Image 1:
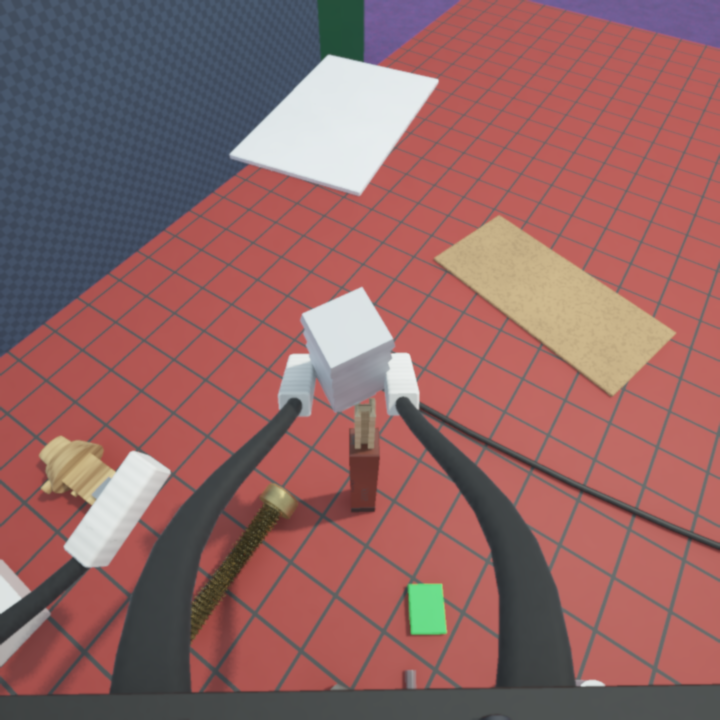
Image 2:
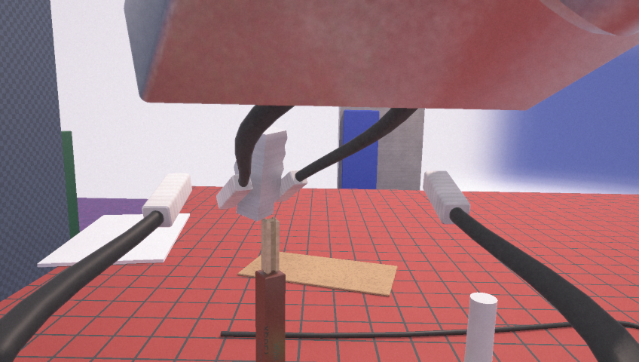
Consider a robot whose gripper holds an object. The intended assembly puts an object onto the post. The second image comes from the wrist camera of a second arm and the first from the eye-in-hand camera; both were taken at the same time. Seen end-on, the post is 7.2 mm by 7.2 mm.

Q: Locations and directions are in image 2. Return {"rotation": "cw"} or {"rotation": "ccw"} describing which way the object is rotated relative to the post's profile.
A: {"rotation": "ccw"}

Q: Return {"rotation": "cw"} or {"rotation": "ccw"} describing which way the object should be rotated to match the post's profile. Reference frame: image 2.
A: {"rotation": "cw"}

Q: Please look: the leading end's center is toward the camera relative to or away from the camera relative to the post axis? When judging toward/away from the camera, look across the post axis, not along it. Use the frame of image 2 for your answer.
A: away

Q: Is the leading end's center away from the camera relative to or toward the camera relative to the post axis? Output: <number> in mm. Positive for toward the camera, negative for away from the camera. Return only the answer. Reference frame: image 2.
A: -4

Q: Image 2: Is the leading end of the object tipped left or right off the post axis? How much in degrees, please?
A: left, 5.5°

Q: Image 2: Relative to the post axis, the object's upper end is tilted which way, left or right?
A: right

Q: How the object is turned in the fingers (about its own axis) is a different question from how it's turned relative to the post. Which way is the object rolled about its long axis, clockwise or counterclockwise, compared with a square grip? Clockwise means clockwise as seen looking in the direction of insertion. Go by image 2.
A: counterclockwise

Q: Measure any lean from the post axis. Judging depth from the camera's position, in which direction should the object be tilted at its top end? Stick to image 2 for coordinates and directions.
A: Away from the camera's position
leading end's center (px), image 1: (348, 385)
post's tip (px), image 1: (365, 405)
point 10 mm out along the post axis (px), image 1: (365, 391)
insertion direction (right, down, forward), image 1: [0.00, 0.55, 0.84]
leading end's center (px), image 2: (254, 213)
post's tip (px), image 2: (270, 218)
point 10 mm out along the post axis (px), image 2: (270, 200)
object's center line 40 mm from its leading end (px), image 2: (261, 141)
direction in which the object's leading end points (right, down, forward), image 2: [-0.13, 0.94, 0.32]
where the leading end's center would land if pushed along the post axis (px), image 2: (254, 216)
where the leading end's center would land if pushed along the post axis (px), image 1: (348, 388)

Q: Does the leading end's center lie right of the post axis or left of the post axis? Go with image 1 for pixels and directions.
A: left

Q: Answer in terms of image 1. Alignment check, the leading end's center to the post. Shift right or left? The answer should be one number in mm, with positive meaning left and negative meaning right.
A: -6
